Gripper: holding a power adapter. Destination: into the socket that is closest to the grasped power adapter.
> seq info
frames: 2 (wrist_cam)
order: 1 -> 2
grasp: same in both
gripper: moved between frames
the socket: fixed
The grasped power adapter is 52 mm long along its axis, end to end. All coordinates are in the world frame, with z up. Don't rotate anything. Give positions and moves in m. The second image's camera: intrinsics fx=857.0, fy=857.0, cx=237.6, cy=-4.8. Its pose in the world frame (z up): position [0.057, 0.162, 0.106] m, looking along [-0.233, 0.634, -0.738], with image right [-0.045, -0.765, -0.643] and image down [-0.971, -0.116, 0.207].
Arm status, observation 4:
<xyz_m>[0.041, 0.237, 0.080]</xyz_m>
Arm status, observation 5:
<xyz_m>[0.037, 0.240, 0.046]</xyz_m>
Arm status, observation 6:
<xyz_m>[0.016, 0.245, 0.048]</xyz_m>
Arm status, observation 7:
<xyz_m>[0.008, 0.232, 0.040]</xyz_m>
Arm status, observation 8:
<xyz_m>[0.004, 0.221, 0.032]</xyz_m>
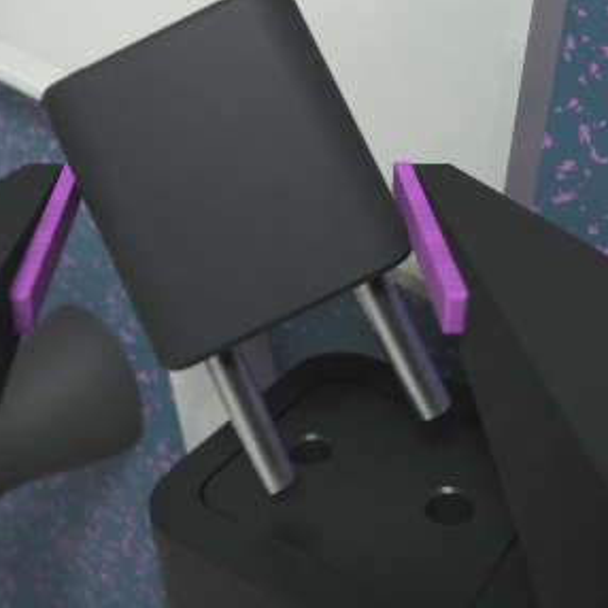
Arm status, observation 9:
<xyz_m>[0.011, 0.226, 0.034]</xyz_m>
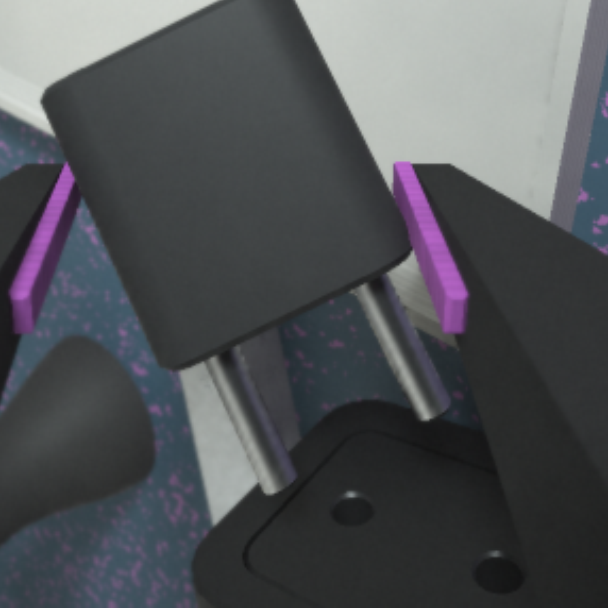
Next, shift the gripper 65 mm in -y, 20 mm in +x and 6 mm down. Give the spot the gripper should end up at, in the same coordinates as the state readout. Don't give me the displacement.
[0.031, 0.161, 0.028]
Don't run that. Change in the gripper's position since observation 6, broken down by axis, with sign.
[-0.005, -0.019, -0.014]
